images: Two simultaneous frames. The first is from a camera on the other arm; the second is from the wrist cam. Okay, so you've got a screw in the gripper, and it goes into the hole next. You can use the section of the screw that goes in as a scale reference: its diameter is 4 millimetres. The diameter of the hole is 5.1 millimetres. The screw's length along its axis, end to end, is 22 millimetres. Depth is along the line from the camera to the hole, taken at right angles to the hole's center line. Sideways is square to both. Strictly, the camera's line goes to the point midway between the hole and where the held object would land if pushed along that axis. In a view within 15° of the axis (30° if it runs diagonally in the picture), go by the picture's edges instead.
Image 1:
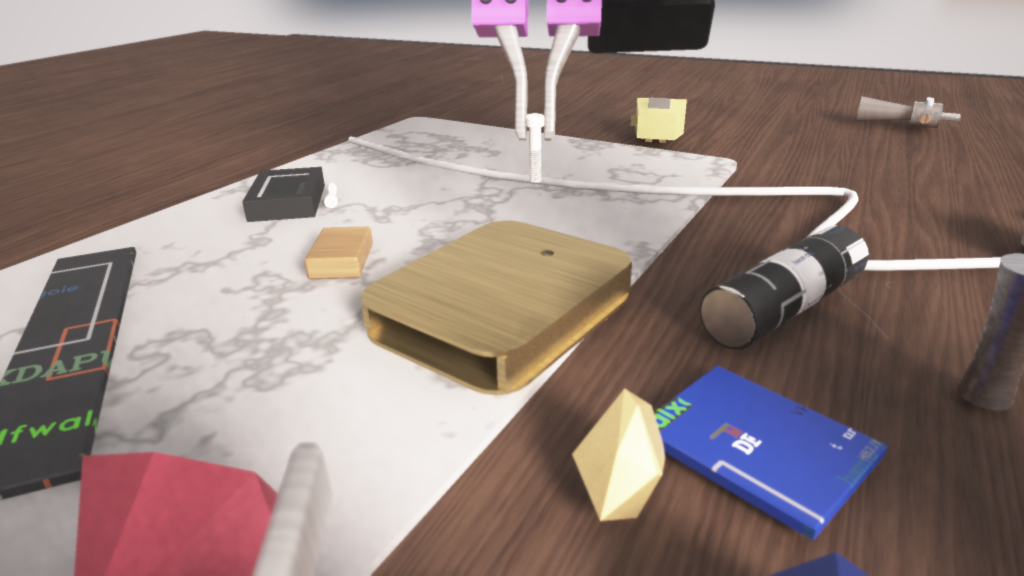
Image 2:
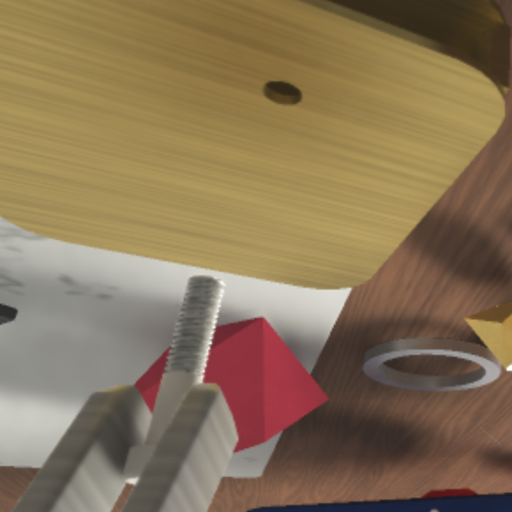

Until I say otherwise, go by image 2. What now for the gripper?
Shift the screw 3.3 mm to the right and 2.2 mm nearer to the camera. Then slide it straight in.
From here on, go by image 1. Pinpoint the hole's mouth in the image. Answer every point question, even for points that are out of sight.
(547, 253)
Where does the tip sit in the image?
(535, 180)
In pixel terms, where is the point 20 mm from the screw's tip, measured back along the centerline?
(534, 122)
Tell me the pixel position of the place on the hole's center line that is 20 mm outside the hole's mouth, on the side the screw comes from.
(547, 201)
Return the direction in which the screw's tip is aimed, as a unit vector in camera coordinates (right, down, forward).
[0.02, 0.88, 0.48]
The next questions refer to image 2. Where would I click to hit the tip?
(207, 281)
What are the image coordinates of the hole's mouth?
(282, 93)
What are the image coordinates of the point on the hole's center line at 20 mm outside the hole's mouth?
(252, 222)
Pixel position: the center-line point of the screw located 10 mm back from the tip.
(185, 365)
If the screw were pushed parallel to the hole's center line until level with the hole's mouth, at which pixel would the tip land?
(253, 95)
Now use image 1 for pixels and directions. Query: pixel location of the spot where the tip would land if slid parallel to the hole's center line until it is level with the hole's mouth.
(535, 253)
